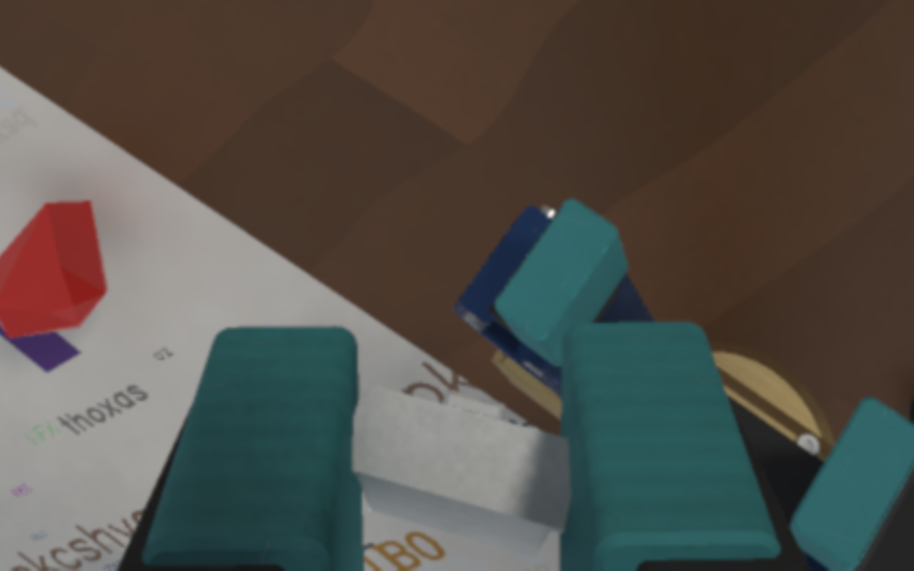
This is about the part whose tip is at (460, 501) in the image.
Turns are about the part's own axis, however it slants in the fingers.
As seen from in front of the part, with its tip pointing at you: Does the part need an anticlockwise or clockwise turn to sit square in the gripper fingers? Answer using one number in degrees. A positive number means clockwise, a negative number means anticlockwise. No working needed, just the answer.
+15.3
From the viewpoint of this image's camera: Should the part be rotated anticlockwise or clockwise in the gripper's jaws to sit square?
Anticlockwise
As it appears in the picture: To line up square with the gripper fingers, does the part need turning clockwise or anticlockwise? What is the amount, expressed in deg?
Anticlockwise, 15.3 degrees
